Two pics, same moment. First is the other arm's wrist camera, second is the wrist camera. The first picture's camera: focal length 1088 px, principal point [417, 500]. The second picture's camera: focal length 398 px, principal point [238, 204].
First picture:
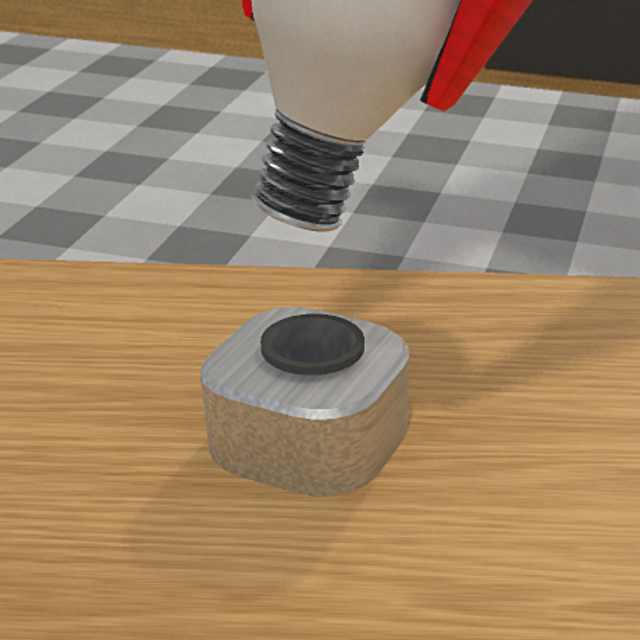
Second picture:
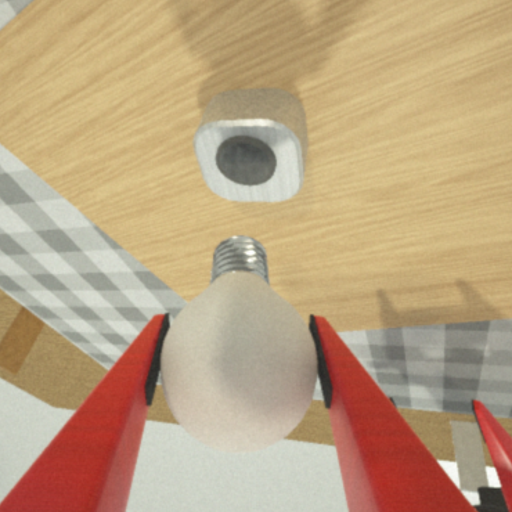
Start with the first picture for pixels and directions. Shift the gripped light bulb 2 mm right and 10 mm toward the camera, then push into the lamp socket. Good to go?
Not yet. That move goes the wrong way. Swing the gripped light bulb's rear end 18.3 degrees left and 6.2 degrees toward the camera, pivoting on its leading end. Shift the gripped light bulb 2 mm right and 10 mm away from the camera. Then push it straight in.
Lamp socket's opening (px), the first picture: [312, 339]
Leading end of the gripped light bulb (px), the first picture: [296, 213]
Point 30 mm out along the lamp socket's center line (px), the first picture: [307, 201]
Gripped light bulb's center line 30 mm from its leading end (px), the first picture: [344, 44]
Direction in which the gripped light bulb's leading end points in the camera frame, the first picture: [-0.33, 0.81, 0.49]
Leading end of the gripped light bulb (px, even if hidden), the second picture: [240, 255]
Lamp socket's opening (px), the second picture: [245, 163]
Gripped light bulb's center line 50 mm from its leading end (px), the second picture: [238, 413]
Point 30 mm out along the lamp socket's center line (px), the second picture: [226, 230]
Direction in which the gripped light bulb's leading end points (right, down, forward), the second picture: [0.01, -0.53, 0.85]
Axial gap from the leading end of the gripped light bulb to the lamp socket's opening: 32 mm
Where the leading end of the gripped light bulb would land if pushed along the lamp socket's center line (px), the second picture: [257, 183]
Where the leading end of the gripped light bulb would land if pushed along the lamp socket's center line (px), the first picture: [303, 365]
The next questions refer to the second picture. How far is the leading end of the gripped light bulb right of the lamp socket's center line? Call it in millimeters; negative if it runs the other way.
6
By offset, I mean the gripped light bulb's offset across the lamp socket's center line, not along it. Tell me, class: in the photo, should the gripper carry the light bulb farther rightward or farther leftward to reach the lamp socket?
It should carry it farther leftward.
